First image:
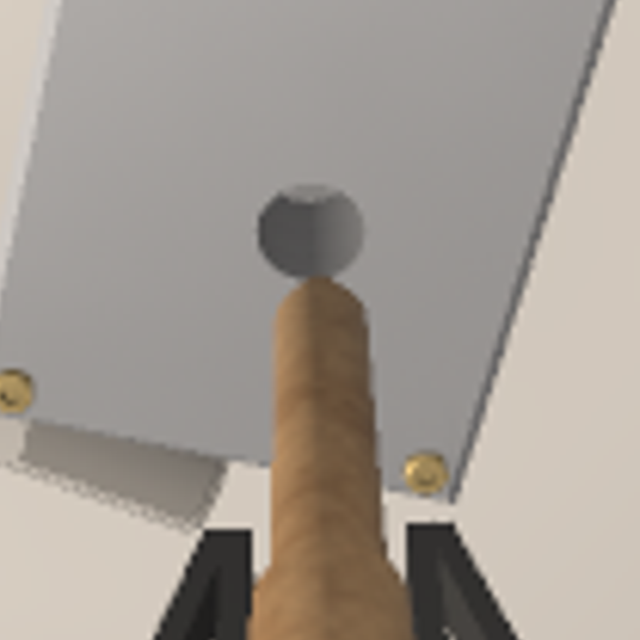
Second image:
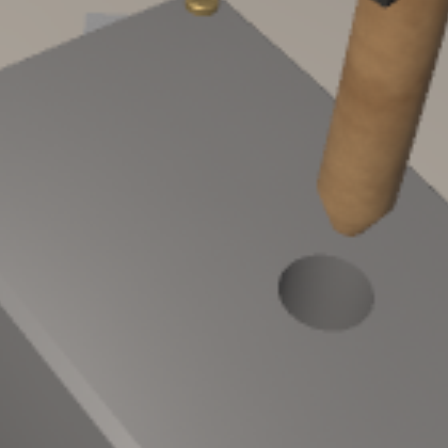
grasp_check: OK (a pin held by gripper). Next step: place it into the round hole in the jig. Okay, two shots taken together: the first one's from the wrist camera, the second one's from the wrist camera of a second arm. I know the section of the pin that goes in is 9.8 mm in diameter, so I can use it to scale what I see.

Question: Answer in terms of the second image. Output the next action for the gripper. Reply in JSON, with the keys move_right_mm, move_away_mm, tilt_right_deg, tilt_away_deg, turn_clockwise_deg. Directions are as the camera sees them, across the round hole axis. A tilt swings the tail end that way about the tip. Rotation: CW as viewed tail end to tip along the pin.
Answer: {"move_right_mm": -0.4, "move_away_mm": -0.7, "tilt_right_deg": 0, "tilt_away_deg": 0, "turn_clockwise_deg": 0}
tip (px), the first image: [319, 293]
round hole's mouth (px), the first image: [311, 232]
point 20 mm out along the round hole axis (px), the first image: [313, 328]
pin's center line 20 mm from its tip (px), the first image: [323, 404]
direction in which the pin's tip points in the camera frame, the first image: [-0.01, -0.30, 0.95]
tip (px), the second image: [348, 222]
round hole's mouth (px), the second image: [326, 292]
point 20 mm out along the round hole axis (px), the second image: [354, 185]
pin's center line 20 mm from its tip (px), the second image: [379, 102]
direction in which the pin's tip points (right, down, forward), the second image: [-0.03, 0.63, 0.77]
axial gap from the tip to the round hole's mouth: 1.29 cm
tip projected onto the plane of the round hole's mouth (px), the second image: [330, 289]
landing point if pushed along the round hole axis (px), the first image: [317, 233]
